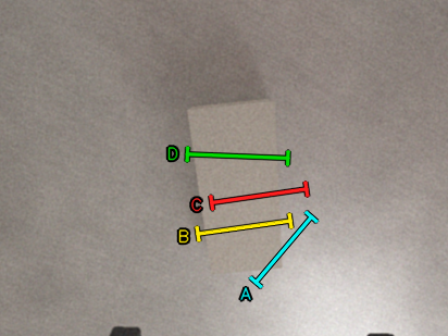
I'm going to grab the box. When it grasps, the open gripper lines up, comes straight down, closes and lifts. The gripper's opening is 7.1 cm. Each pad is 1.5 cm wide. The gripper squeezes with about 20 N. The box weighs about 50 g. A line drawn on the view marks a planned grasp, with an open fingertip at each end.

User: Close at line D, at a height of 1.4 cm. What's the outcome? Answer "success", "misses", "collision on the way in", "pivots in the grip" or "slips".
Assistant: success
